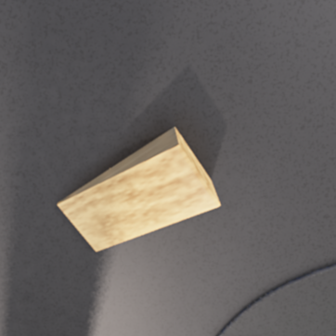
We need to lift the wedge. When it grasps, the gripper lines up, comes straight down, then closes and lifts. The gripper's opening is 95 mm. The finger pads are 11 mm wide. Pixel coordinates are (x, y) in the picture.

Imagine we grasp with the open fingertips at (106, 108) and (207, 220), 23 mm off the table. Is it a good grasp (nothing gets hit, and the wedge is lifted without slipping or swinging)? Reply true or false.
true
